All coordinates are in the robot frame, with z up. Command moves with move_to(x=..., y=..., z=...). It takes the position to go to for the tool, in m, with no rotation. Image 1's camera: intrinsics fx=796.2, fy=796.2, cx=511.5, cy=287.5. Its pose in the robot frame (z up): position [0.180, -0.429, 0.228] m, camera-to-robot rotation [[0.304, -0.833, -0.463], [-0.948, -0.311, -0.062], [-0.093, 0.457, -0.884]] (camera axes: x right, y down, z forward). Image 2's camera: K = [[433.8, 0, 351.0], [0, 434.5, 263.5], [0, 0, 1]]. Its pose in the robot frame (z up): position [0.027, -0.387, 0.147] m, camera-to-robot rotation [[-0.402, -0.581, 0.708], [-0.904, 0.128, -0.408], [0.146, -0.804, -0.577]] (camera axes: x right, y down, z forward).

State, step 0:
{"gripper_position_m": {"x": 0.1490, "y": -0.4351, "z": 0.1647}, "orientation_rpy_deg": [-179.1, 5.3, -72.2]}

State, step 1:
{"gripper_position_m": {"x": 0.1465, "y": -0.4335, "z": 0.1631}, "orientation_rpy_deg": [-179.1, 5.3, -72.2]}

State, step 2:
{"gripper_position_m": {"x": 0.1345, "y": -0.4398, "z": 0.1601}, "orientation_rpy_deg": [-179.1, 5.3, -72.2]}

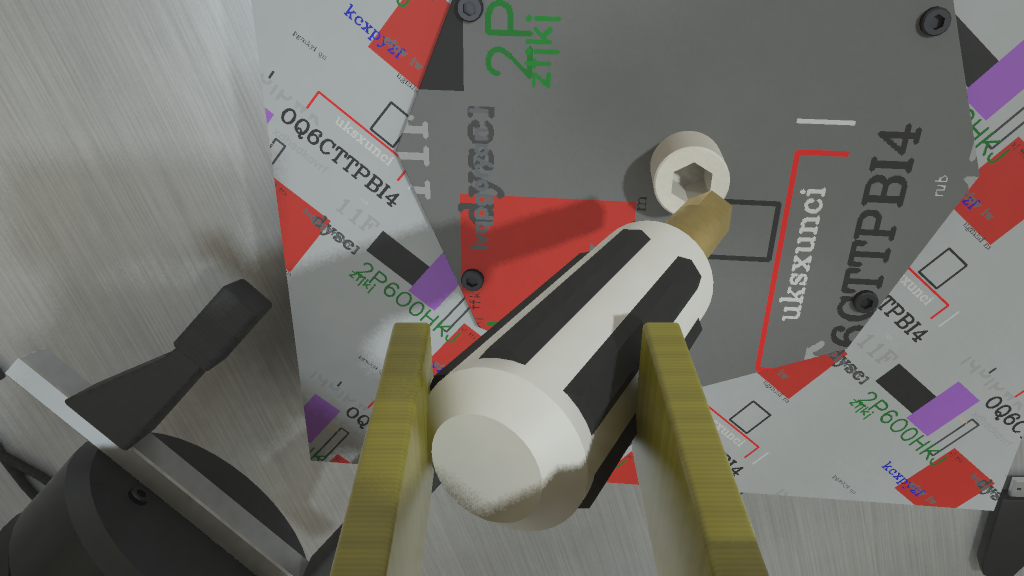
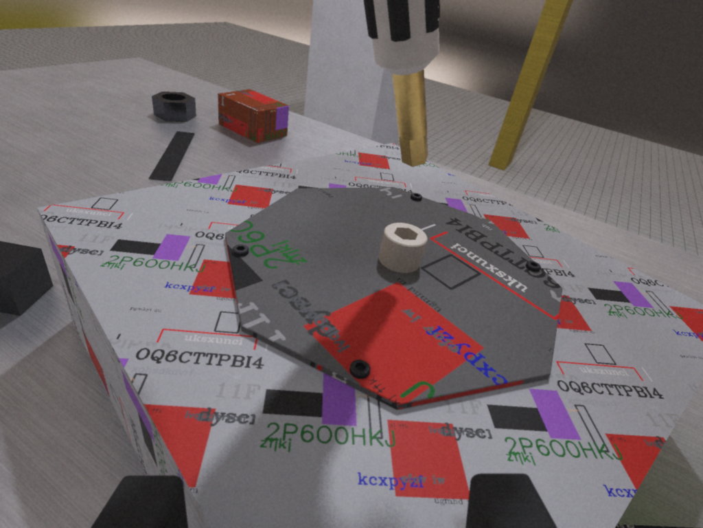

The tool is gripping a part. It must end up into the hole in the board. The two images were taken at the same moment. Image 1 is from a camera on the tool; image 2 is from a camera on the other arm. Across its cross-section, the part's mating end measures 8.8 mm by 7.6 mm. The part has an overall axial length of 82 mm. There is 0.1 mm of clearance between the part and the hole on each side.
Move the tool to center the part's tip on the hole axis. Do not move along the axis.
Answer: move_to(x=0.1309, y=-0.4410, z=0.1601)

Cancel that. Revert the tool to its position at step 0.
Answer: move_to(x=0.1490, y=-0.4351, z=0.1647)

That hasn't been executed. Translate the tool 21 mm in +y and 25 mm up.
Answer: move_to(x=0.1345, y=-0.4188, z=0.1851)
